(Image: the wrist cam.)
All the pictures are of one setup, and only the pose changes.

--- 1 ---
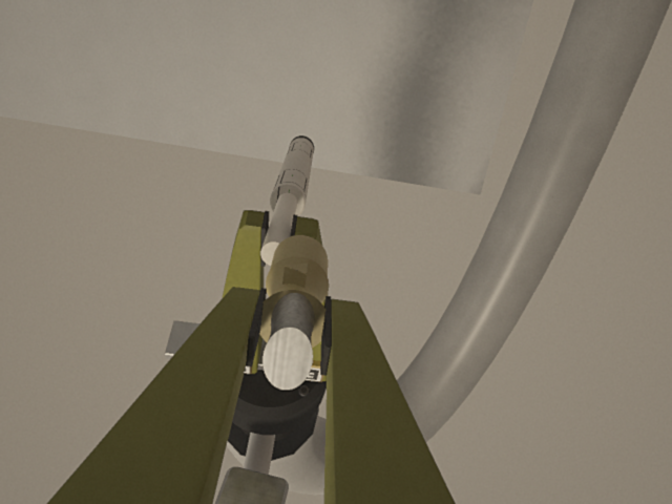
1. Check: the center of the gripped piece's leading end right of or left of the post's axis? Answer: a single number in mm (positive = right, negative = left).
+8.0
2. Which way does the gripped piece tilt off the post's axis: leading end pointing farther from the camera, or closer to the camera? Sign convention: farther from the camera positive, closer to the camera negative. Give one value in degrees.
-1
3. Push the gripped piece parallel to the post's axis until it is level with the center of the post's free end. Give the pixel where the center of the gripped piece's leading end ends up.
[300, 258]
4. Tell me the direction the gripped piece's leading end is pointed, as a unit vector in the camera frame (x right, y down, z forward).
[-0.01, -0.40, 0.92]

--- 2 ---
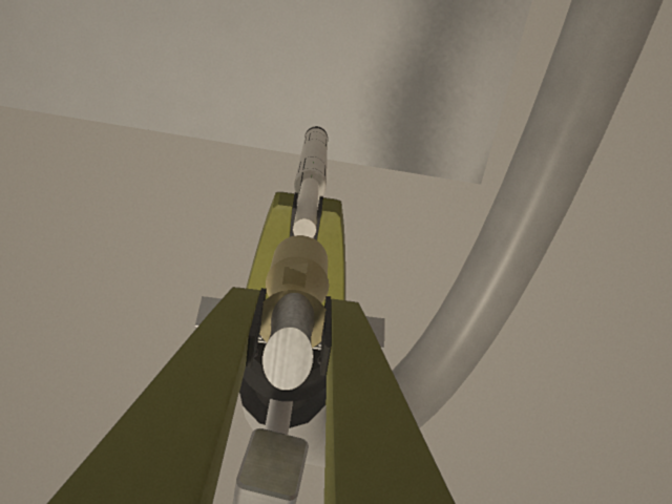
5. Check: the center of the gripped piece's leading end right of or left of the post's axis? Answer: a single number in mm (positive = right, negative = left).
0.0
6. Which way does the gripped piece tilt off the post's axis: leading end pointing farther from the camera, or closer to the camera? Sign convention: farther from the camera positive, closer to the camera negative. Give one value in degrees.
0
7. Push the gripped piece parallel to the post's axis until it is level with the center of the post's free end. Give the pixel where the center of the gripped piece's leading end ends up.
[304, 229]
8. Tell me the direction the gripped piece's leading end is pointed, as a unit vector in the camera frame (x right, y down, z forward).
[-0.01, -0.40, 0.92]

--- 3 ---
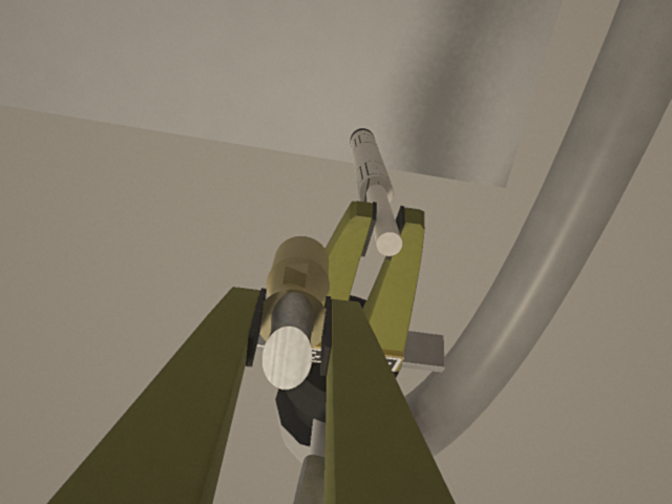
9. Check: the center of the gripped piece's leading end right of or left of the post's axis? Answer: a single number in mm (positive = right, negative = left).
-26.1
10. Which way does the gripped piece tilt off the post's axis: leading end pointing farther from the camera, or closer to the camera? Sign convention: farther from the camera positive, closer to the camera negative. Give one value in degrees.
0
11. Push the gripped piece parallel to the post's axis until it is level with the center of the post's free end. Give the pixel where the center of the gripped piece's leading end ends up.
[302, 254]
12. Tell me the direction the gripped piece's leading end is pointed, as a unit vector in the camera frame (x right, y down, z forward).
[0.00, -0.39, 0.92]

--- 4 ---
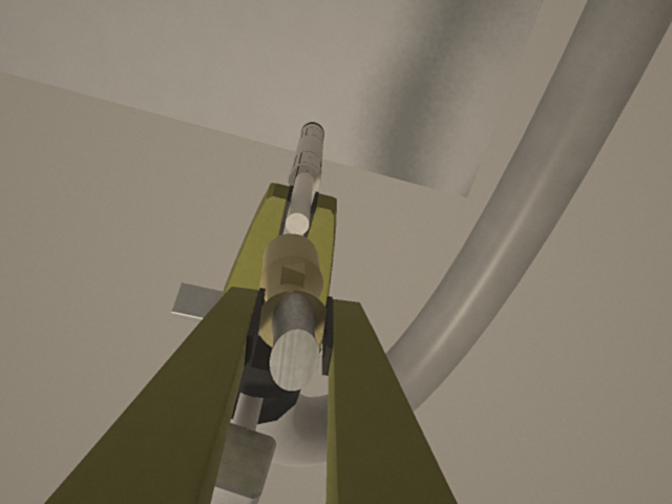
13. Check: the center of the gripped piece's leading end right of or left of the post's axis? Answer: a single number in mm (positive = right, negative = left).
-0.2
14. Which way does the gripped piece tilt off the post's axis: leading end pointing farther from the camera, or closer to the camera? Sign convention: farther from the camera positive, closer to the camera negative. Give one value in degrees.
0
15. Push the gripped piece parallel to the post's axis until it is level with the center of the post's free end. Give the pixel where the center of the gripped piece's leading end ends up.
[295, 231]
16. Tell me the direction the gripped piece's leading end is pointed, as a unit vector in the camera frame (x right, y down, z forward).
[-0.09, -0.41, 0.90]

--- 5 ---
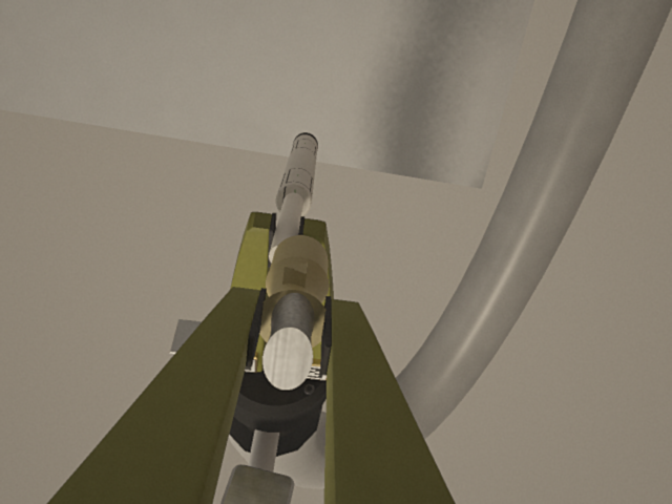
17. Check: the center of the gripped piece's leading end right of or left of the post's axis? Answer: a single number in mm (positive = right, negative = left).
+5.5
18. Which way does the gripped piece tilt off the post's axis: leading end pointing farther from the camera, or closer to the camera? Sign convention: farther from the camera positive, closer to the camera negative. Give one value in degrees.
0
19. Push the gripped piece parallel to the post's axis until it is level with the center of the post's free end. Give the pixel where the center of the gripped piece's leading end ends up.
[300, 259]
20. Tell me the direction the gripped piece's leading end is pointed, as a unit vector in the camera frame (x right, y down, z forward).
[-0.01, -0.40, 0.92]
